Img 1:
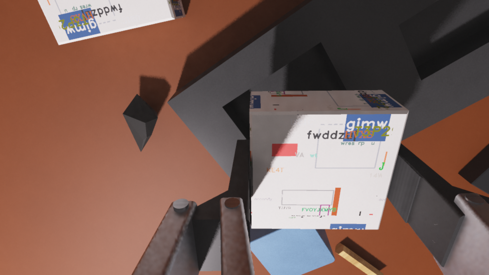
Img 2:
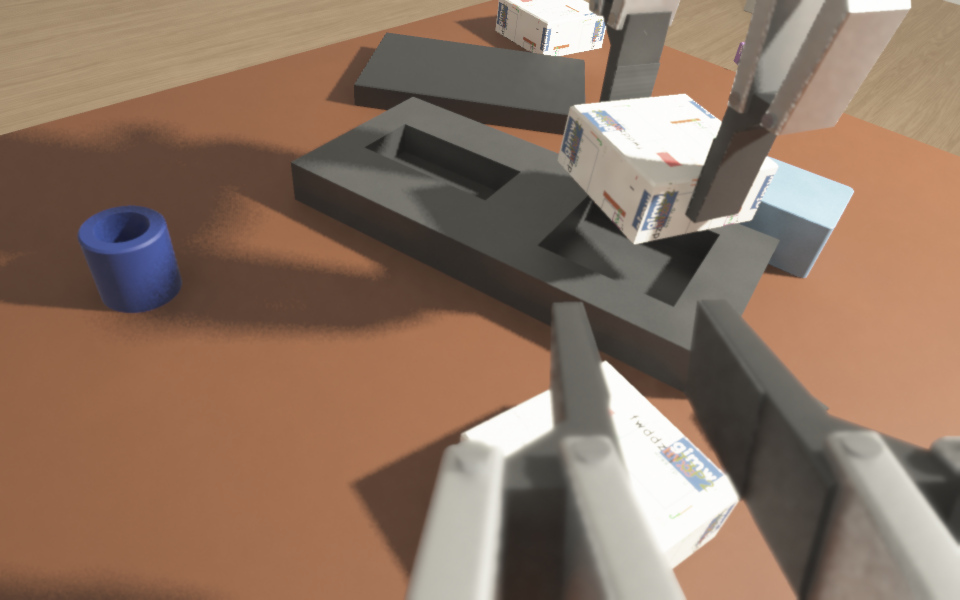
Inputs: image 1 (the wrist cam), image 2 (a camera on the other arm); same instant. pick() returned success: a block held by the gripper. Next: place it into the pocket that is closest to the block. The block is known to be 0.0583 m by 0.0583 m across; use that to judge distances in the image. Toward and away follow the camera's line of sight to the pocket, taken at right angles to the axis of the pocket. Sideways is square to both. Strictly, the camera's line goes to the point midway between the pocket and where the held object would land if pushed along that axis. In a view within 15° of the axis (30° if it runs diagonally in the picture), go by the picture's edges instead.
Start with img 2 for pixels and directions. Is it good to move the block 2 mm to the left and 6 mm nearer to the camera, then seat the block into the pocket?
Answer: Not yet. Tilt the block's back end 2° to the left, pivoting on its leading end. Roll it 33° anticlockwise, as seen from its back end. Then make that move, and slide it straight in.
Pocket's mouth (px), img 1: [297, 120]
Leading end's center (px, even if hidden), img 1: [310, 146]
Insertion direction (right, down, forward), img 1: [0.00, -0.43, 0.90]
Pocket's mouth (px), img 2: [631, 239]
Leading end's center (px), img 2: [651, 191]
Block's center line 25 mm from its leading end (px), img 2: [670, 137]
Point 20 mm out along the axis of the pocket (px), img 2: [643, 201]
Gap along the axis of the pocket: 22 mm
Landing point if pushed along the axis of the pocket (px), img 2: [637, 233]
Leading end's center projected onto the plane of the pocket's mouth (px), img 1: [302, 129]
